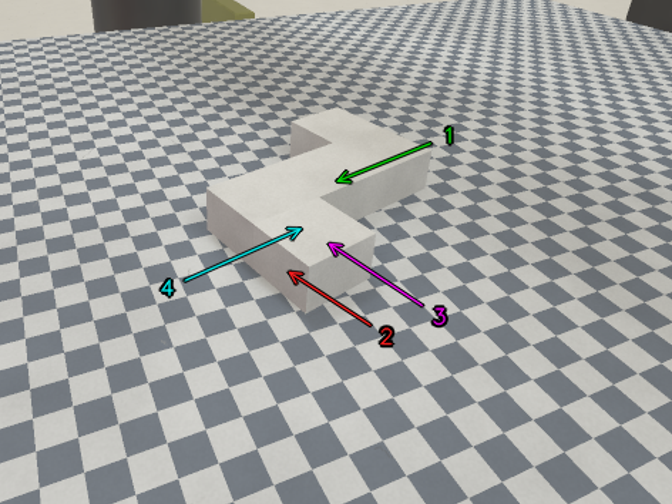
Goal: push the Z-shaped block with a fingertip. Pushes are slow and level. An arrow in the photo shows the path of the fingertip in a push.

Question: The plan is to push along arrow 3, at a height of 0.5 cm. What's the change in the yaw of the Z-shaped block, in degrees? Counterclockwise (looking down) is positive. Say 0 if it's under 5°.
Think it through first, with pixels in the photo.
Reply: The push goes from (422, 305) to (329, 244).
In the photo, it goes mostly left.
The center of mass is at (324, 188). Projected to the push's height, it's at (324, 195).
The push's line passes below the center of mass.
Pushing left, below the center of mass, turns it clockwise.
Answer: -18
